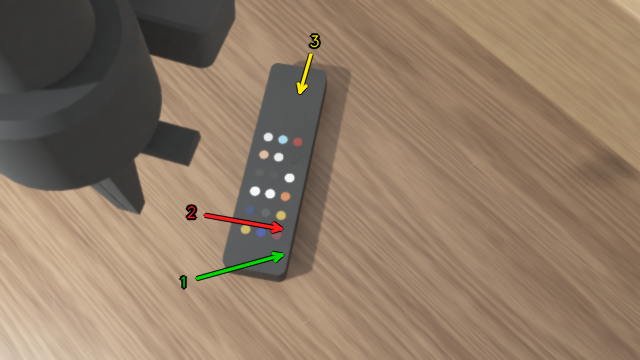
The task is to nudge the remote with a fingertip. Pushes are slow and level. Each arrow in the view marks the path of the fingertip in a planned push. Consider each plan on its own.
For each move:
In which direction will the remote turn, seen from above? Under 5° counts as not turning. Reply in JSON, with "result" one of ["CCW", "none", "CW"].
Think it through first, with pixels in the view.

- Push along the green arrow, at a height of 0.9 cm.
Center of mass: [278, 167]
Path: [197, 278] to [281, 255]
Looking along the push, its line passes 7.2 cm right of the center of mass.
Pushing on the right turns it counterclockwise.
Answer: {"result": "CCW"}

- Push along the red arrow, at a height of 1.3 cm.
Center of mass: [278, 167]
Path: [205, 215] to [281, 228]
Looking along the push, its line passes 5.2 cm right of the center of mass.
Pushing on the right turns it counterclockwise.
Answer: {"result": "CCW"}
